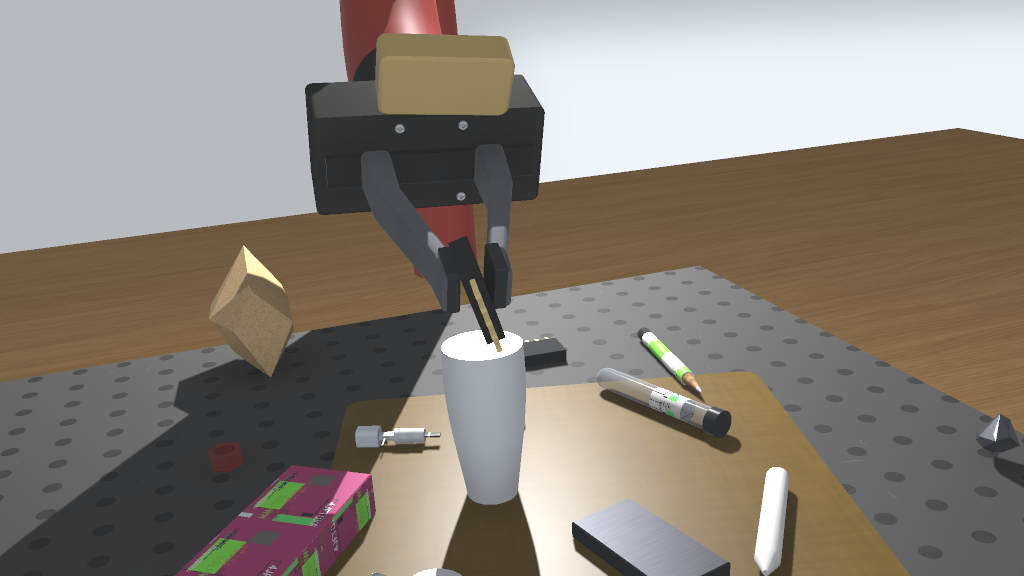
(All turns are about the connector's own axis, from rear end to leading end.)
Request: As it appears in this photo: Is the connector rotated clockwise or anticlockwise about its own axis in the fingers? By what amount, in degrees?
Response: 20° anticlockwise
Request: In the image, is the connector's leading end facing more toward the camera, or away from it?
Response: Toward
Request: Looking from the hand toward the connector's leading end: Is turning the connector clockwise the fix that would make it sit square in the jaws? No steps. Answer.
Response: No
